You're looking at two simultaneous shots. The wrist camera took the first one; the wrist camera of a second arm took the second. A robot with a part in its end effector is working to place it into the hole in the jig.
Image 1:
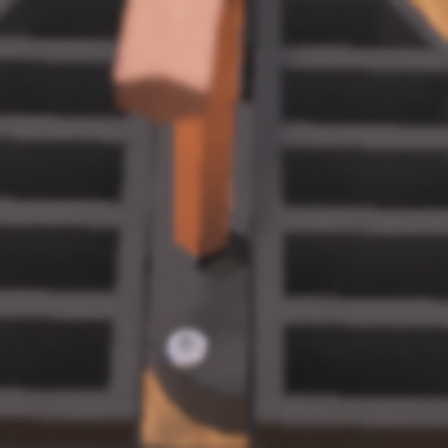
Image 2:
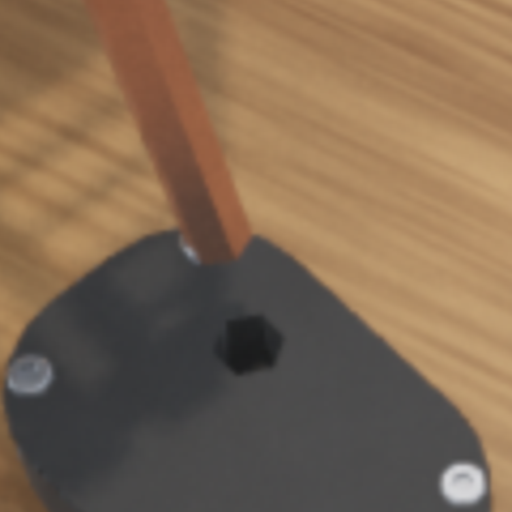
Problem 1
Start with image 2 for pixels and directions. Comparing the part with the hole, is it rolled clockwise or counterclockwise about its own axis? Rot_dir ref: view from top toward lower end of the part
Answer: clockwise
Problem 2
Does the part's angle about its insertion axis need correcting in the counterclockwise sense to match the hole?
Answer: Yes.
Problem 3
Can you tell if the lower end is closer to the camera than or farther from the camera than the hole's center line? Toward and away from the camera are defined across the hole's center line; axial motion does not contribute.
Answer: farther
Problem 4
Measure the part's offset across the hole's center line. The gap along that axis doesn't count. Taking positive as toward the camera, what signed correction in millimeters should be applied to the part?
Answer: +4.0 mm
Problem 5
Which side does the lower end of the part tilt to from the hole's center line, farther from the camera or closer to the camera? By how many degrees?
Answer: 1 degree closer
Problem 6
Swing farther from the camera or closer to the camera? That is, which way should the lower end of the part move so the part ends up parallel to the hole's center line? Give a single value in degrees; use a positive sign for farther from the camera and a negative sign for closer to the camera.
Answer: 1
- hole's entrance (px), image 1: (220, 252)
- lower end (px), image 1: (201, 230)
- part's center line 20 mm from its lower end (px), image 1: (204, 138)
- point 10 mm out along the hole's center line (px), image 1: (215, 206)
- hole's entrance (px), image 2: (249, 344)
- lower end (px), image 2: (219, 239)
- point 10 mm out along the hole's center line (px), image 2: (237, 287)
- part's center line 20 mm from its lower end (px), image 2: (166, 105)
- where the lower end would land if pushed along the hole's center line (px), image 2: (233, 309)
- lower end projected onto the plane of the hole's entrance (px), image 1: (208, 285)
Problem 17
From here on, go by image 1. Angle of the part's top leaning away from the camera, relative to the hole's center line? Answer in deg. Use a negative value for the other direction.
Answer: -5
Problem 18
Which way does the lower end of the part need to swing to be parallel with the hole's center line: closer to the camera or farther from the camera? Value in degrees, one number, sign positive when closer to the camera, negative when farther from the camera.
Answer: 5
